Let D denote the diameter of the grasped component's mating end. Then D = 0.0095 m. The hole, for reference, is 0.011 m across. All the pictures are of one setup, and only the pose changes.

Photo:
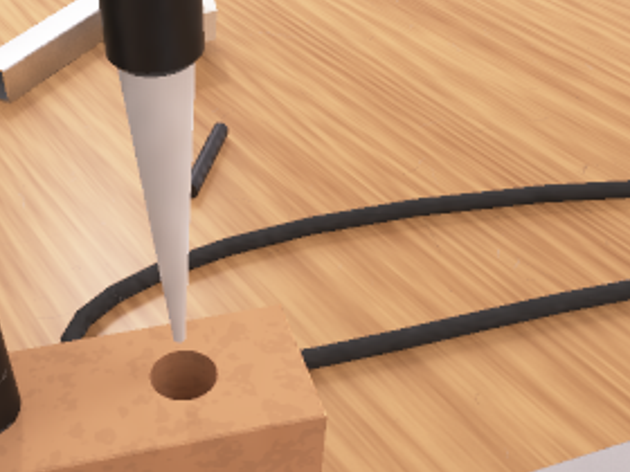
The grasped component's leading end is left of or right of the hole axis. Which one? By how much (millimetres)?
left, 0.2 mm

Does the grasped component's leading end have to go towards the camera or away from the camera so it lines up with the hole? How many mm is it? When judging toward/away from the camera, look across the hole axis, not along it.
towards, 1.4 mm

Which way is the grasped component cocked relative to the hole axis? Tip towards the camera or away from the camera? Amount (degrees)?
0 deg
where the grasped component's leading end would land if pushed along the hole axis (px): [181, 368]

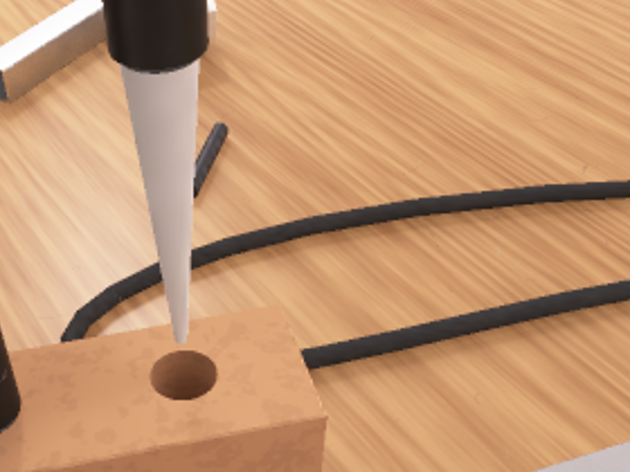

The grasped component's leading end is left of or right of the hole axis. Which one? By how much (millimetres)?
0.0 mm

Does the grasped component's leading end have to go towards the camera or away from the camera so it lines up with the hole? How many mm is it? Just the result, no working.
0.0 mm

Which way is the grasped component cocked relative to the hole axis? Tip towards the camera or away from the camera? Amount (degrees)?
0 deg
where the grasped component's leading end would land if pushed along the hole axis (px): [183, 374]

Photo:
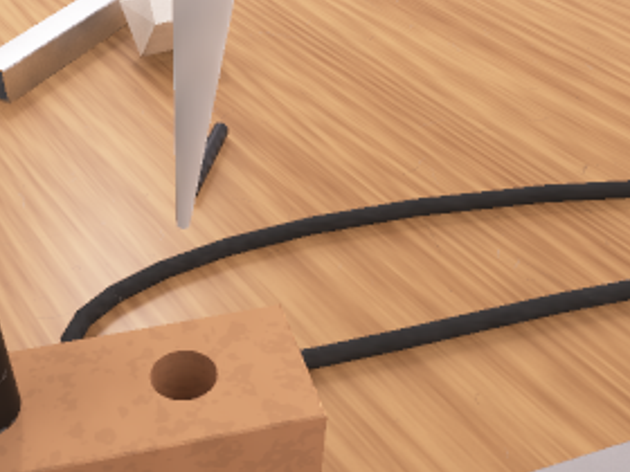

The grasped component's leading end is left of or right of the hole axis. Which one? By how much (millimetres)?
right, 1.5 mm

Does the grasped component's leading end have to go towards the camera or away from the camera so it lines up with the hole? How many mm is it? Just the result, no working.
towards, 0.5 mm

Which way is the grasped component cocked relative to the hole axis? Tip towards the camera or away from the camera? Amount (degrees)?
towards, 1 deg
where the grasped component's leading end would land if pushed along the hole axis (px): [192, 372]

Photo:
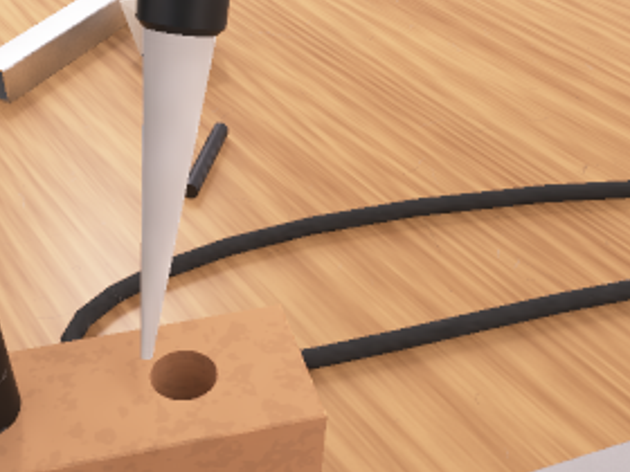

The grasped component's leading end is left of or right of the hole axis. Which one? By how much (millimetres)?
left, 5.6 mm

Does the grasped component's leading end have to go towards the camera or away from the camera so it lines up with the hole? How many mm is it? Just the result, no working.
away, 3.2 mm

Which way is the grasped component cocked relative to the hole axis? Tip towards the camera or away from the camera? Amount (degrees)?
towards, 19 deg
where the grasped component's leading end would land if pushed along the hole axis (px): [150, 392]

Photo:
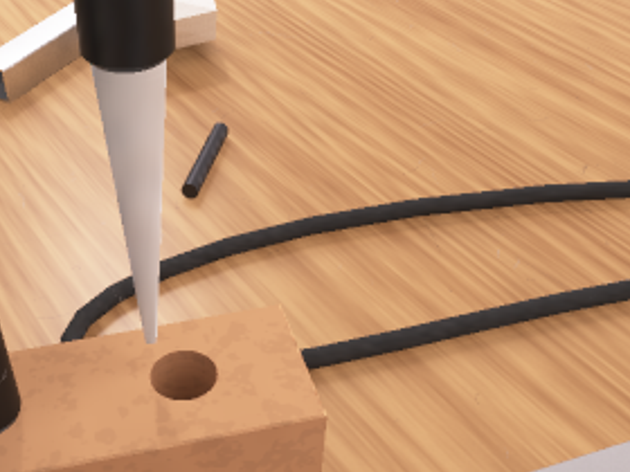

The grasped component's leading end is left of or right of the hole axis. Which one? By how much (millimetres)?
left, 4.7 mm

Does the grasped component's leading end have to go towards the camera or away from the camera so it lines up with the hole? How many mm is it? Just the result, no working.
towards, 2.8 mm

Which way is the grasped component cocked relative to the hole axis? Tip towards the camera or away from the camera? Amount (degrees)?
towards, 2 deg
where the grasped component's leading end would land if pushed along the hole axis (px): [153, 365]

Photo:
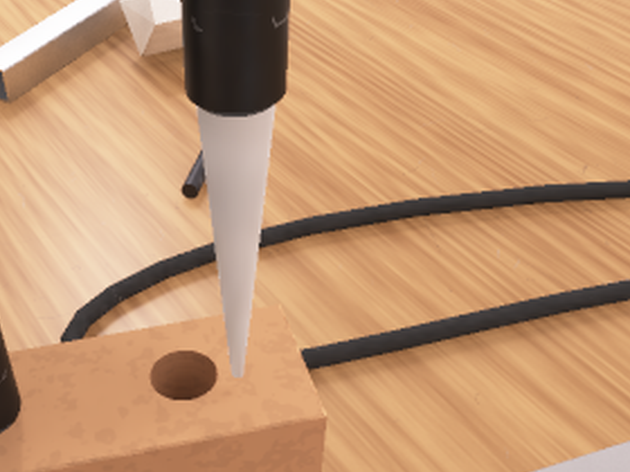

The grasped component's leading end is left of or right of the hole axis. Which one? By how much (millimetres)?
right, 8.5 mm

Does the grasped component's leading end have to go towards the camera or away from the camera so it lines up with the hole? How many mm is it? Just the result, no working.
away, 4.1 mm

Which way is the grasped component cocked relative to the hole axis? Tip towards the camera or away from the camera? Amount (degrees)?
towards, 1 deg
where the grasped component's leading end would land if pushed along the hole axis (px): [237, 391]

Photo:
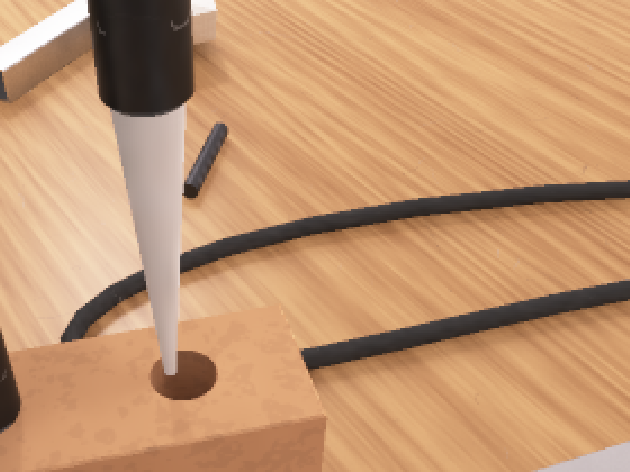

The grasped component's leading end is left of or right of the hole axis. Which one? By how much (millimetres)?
left, 2.1 mm

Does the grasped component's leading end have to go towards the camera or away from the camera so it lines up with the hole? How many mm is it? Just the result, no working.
away, 1.0 mm

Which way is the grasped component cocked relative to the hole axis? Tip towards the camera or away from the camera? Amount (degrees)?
towards, 2 deg
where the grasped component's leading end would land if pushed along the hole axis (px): [171, 380]
